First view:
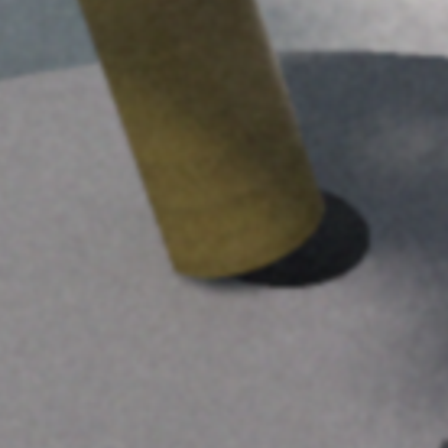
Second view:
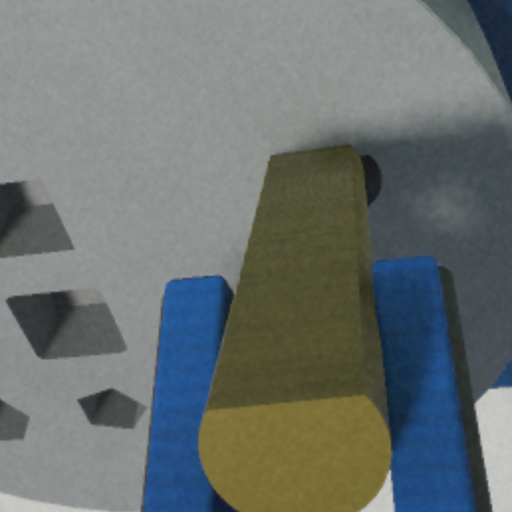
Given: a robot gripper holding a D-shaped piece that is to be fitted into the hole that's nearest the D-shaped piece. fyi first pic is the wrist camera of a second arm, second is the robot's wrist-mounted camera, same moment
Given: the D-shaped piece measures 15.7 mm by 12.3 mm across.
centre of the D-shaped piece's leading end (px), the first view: (239, 227)
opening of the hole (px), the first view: (281, 234)
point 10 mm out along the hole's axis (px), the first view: (286, 144)
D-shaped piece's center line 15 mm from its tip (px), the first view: (191, 85)
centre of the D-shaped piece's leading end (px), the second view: (314, 175)
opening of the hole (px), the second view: (332, 181)
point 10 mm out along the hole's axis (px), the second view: (334, 224)
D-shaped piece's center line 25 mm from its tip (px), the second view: (309, 244)
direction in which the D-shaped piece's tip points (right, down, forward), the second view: [0.08, -0.26, 0.96]
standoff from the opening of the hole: 1.8 mm
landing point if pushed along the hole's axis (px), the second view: (314, 168)
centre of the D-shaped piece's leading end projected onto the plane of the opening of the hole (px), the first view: (239, 243)
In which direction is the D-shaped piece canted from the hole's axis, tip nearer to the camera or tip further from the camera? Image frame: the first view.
nearer
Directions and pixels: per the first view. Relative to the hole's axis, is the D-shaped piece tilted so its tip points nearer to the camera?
yes
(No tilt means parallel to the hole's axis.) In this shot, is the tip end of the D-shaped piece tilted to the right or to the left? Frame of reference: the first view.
It's tilted to the right.
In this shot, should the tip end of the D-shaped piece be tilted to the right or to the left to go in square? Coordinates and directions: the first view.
It should be tilted to the left.
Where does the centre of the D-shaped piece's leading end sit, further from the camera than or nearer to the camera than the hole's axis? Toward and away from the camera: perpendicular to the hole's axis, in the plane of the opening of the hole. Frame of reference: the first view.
nearer
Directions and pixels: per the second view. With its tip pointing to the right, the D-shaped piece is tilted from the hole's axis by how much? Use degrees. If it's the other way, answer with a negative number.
1.5
